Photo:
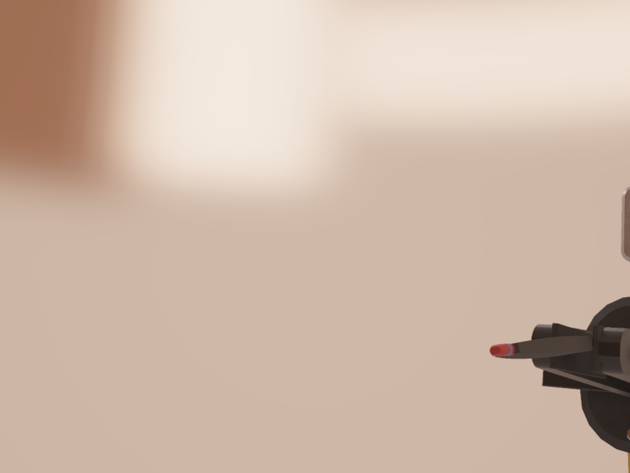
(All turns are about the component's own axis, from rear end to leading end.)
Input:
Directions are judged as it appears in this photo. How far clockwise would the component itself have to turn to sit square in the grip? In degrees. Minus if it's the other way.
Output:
13

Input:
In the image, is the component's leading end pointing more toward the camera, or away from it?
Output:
toward

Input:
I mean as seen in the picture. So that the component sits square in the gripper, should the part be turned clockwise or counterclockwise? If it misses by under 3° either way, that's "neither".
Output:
clockwise

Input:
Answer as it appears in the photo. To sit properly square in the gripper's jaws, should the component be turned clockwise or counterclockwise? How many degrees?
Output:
13° clockwise
